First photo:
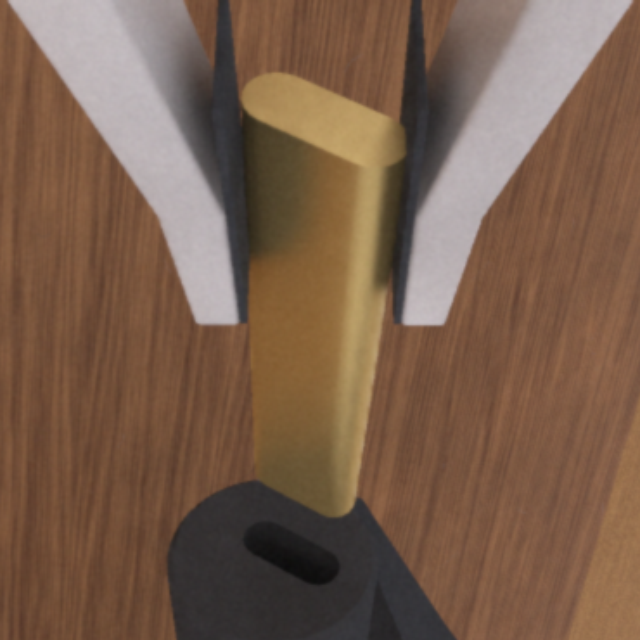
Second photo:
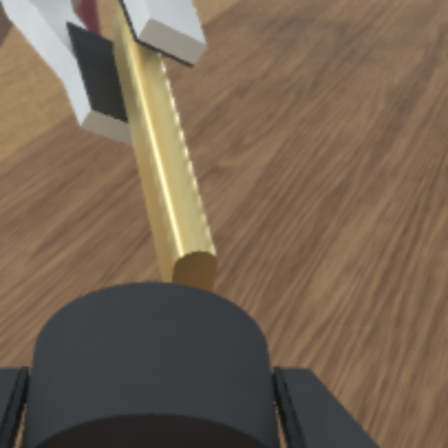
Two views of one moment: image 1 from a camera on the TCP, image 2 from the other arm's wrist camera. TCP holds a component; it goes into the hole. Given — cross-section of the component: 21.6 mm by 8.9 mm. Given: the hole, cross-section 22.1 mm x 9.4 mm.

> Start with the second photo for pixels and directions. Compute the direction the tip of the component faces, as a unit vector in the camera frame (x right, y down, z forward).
[0.18, 0.79, -0.59]
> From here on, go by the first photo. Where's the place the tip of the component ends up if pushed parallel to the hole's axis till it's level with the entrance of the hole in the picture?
(302, 534)
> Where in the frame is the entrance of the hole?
(291, 552)
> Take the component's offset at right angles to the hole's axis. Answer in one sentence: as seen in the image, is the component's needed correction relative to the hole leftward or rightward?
Its needed correction is leftward.
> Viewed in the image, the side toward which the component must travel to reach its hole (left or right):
Left
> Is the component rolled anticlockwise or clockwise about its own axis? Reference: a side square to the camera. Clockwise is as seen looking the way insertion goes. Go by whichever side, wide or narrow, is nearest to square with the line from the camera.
clockwise
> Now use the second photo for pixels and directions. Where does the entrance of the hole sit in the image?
(166, 349)
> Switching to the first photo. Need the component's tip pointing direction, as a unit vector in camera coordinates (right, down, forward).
[-0.07, 0.47, 0.88]
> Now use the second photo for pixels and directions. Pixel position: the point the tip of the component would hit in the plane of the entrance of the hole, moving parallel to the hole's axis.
(195, 351)
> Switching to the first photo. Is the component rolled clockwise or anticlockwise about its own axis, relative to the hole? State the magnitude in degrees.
anticlockwise, 3°
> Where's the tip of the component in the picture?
(305, 482)
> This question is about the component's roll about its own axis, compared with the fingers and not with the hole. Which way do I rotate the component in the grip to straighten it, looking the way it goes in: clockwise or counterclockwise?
counterclockwise
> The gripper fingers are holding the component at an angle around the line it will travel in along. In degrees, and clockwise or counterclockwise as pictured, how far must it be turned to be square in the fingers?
30 degrees, counterclockwise
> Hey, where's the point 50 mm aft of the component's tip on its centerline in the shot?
(313, 326)
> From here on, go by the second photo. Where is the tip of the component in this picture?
(192, 286)
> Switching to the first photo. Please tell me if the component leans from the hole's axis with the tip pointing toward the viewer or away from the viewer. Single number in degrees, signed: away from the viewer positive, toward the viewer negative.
11
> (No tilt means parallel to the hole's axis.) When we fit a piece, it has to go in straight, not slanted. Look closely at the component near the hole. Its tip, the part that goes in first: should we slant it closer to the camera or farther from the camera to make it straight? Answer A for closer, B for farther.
A
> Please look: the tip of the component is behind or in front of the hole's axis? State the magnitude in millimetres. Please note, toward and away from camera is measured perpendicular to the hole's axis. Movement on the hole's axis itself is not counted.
behind, 4.9 mm
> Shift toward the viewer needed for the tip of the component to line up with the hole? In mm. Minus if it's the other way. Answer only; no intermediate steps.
4.9
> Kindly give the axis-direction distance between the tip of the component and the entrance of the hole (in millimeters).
17.1 mm
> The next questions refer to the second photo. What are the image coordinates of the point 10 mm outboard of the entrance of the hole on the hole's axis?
(166, 310)
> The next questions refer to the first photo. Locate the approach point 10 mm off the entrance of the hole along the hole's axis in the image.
(292, 523)
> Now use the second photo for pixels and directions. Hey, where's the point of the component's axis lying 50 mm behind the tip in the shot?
(153, 126)
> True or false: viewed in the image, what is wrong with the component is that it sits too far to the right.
True
